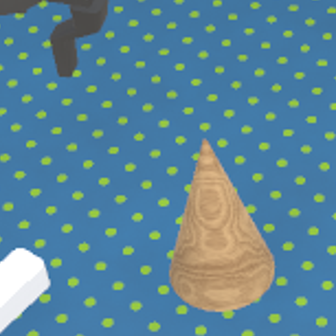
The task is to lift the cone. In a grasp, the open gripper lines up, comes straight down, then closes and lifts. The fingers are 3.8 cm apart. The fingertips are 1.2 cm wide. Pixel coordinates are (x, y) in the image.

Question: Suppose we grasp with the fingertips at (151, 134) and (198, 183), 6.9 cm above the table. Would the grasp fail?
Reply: Yes.
